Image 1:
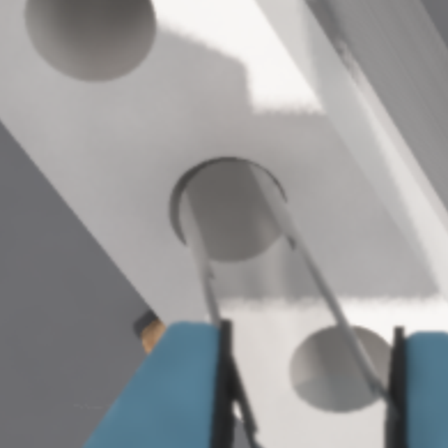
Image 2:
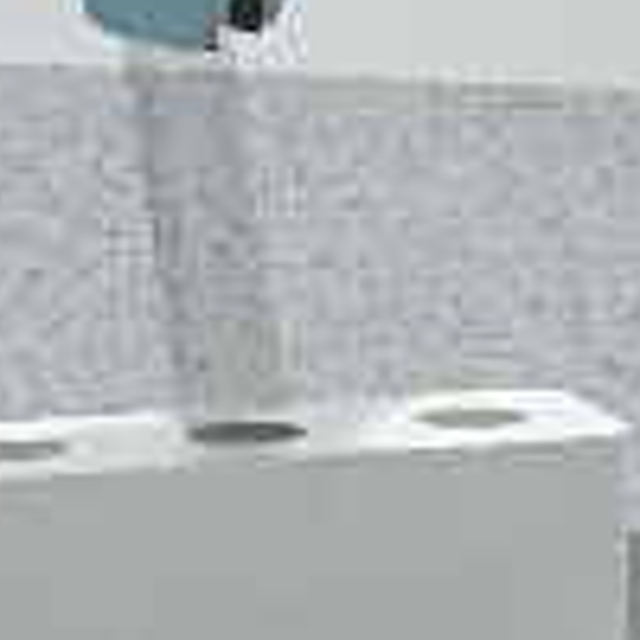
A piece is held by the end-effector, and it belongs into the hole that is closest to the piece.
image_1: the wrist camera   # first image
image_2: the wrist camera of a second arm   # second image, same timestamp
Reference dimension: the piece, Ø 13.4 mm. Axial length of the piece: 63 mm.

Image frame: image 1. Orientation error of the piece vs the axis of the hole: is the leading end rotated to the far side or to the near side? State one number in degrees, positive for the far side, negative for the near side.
10
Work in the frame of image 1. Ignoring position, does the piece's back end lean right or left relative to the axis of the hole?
Right
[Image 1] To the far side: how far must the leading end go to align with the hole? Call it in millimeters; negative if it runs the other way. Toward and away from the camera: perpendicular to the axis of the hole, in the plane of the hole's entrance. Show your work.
Image 1: leading end at (230, 208), hole at (228, 211)
Image 2: leading end at (236, 421), hole at (245, 433)
Let g be the gap along the axis, d the offset away from image 1's camera, and s the offset to the right in image 1
s ≈ 0.2 mm
In image 1 it looks -0.4 mm out along the axis: 0.49 g + 0.87 d = -0.4
In image 2 it looks 1.6 mm out along the axis: 0.98 g - 0.07 d + 0.18 s = 1.6
Solving: g = 1.5 mm, d = -1.3 mm
So: 1.3
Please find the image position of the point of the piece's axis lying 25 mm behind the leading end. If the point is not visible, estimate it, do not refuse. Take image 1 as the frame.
(260, 281)
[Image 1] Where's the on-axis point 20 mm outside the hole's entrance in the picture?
(228, 294)
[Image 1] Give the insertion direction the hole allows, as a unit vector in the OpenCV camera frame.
[-0.07, -0.59, 0.80]
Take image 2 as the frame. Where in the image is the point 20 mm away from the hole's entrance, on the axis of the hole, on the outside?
(238, 273)
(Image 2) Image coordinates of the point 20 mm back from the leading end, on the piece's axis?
(211, 261)
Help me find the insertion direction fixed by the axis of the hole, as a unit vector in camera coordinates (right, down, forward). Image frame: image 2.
[0.01, 0.94, 0.34]
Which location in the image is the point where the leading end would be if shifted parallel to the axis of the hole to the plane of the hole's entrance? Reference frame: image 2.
(236, 432)
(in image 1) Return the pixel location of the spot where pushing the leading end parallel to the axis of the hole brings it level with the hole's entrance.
(230, 202)
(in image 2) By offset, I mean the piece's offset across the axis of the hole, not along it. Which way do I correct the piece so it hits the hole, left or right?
right
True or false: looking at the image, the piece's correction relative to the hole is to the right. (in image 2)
True
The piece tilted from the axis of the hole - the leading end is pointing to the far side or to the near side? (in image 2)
Near side
